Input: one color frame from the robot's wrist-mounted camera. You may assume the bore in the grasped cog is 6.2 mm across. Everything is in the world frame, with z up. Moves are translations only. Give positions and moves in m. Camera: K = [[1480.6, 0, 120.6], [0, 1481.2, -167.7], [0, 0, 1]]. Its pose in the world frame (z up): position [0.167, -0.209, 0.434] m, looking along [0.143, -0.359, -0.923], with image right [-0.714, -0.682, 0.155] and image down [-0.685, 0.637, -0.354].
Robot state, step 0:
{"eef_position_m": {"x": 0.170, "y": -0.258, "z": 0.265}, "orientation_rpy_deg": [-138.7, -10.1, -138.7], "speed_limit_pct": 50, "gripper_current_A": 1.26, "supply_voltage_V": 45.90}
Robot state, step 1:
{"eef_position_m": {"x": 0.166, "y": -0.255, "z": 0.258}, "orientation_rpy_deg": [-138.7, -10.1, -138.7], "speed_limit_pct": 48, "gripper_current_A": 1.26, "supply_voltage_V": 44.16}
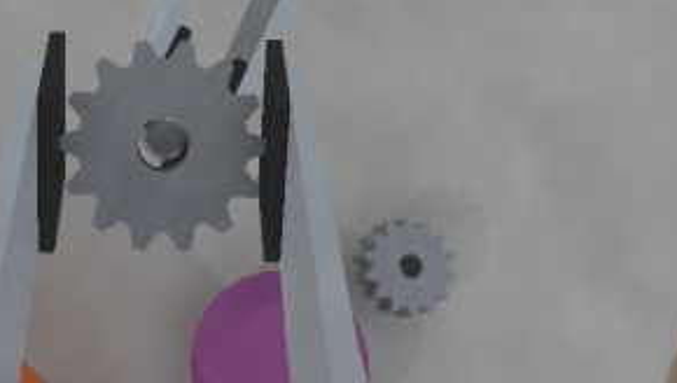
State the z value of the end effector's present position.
0.258
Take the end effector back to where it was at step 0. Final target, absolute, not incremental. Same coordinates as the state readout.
{"x": 0.170, "y": -0.258, "z": 0.265}
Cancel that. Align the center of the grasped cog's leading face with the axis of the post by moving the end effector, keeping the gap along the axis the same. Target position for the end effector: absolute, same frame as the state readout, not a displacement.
{"x": 0.166, "y": -0.255, "z": 0.258}
